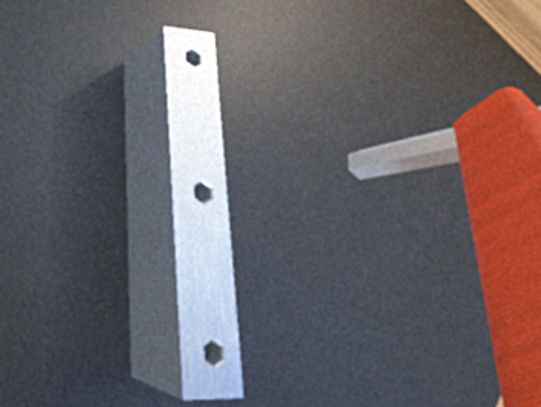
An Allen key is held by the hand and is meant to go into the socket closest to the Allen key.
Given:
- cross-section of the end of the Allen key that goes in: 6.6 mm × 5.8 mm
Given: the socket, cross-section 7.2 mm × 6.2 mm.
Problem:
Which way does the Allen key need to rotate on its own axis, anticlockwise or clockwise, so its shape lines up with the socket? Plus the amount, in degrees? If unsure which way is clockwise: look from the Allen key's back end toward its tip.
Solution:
8.8° anticlockwise

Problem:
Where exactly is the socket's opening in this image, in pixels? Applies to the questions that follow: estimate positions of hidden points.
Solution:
x=203, y=192

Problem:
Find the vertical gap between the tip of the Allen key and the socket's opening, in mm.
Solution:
66.1

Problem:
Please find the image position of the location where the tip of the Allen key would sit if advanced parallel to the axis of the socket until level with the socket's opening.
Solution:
x=204, y=198

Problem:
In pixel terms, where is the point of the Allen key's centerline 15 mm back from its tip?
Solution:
x=415, y=153

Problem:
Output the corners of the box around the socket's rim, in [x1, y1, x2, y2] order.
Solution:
[194, 181, 212, 202]

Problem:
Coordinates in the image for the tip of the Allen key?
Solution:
x=357, y=165

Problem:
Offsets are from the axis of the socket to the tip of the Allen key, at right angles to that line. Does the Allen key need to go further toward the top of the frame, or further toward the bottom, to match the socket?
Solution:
Further toward the top

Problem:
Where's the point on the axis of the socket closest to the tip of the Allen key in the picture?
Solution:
x=355, y=156

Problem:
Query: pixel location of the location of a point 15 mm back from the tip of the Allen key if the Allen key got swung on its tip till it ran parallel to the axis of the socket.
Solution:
x=415, y=153

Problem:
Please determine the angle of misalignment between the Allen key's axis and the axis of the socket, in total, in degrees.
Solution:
0.0
